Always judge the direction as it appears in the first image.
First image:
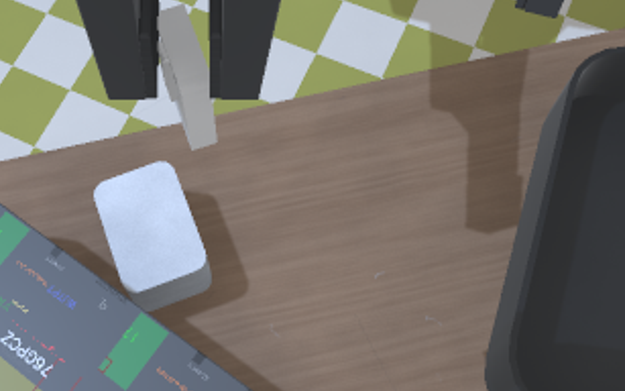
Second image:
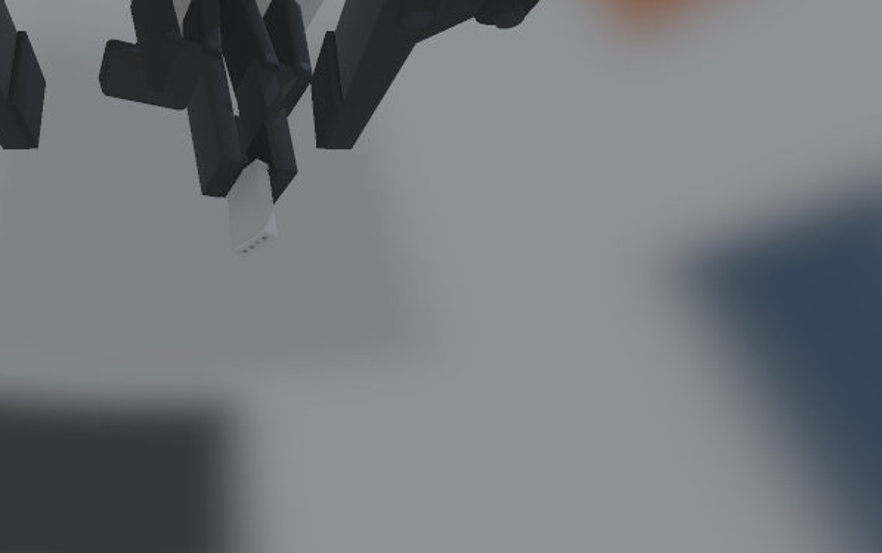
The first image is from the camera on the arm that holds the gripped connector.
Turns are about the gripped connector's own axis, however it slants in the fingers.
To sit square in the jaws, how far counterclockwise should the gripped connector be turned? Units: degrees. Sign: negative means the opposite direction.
-18
